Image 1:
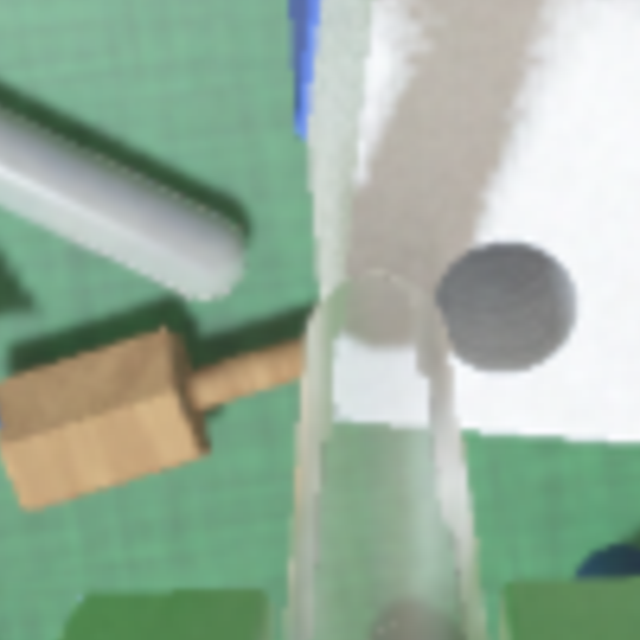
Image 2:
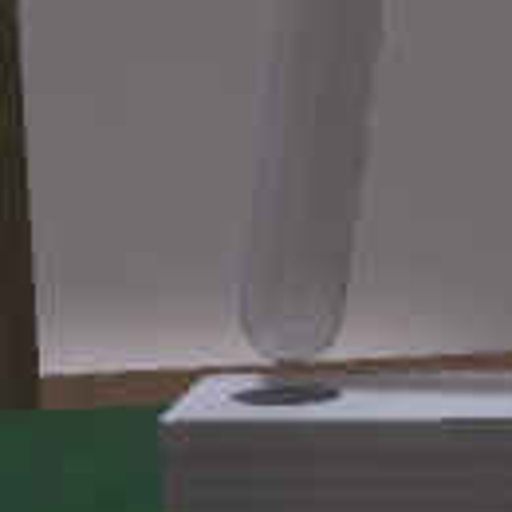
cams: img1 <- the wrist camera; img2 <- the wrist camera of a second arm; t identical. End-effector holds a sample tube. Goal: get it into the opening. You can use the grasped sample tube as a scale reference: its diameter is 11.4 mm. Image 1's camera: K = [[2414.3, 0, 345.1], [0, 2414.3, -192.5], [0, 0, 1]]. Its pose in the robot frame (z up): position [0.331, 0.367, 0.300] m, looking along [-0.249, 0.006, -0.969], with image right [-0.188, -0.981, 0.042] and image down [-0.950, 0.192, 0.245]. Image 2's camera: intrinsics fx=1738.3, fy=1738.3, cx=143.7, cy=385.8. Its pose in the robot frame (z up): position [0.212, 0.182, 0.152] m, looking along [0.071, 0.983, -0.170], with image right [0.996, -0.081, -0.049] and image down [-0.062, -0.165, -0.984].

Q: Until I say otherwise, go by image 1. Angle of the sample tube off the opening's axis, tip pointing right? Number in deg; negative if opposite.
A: 1
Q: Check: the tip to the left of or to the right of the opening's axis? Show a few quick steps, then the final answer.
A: Tip at (376, 325), opening at (506, 308)
Gap along the axis ≈ 1.9 mm
Pushed straight in, it lands at (375, 315)
Its miss has a component of 130.1 px left
Scale that way ≈ 12.22 px/mm
Offset = 130.1 / 12.22 = 10.6 mm
So: left
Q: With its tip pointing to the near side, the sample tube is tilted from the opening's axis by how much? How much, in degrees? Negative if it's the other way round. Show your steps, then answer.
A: If it were straight, the sample tube would be seen about 26° from end-on
It's seen about 17° from end-on
Its tail end leans 26 - 17 = 9° to the near side, so its tip points to the far side
So: -9
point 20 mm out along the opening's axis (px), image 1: (535, 428)
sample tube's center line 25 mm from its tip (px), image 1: (379, 430)
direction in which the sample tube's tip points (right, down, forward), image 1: [0.00, -0.08, 1.00]
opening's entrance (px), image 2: (286, 395)
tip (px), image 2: (284, 361)
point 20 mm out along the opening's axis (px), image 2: (279, 207)
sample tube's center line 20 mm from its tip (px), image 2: (308, 184)
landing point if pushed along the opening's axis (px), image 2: (285, 378)
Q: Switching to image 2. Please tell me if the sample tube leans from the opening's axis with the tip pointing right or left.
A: left
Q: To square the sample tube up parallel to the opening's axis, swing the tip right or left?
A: right
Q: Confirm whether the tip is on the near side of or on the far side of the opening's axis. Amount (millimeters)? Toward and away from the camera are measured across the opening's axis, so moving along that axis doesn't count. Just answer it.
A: 10.7 mm to the far side
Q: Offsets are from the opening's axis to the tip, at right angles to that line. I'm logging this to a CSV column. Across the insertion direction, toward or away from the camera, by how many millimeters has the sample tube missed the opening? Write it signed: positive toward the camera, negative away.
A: -10.7
